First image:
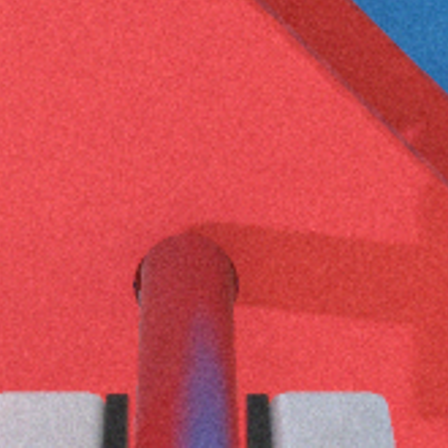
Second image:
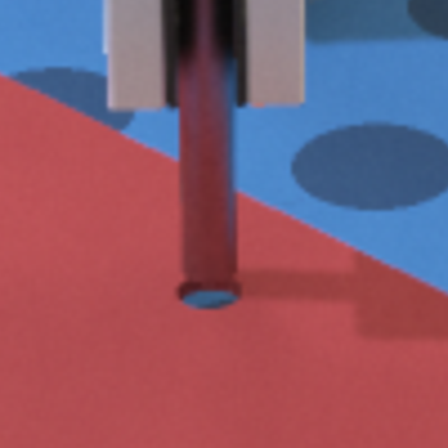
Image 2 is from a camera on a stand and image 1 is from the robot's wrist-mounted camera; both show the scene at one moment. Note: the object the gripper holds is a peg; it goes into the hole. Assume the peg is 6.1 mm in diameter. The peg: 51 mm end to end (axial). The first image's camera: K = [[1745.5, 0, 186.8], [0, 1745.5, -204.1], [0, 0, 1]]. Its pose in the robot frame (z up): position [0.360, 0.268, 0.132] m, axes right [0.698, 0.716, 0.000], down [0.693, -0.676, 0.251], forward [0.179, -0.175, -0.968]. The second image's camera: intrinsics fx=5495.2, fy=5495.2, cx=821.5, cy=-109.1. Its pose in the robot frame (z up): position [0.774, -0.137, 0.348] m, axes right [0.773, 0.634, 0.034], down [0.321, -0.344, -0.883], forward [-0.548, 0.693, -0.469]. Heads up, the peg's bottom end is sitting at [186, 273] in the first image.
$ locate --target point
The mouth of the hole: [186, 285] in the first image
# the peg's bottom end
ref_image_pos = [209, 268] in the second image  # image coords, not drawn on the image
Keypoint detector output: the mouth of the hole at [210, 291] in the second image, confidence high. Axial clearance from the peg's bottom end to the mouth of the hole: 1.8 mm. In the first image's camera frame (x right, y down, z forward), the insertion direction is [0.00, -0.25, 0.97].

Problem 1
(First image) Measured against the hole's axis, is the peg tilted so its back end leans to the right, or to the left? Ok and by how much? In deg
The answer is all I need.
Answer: Right, 0.1°

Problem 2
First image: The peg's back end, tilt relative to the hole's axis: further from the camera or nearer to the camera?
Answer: Further

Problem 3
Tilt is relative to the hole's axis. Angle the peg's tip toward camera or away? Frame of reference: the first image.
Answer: away

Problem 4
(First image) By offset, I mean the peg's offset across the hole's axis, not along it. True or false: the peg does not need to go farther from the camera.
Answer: False

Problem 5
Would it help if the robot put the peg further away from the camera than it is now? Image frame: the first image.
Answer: Yes
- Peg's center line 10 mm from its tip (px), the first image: [186, 362]
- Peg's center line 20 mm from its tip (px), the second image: [206, 115]
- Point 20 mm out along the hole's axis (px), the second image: [206, 134]
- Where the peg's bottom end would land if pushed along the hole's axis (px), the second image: [210, 282]
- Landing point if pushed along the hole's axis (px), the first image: [186, 259]
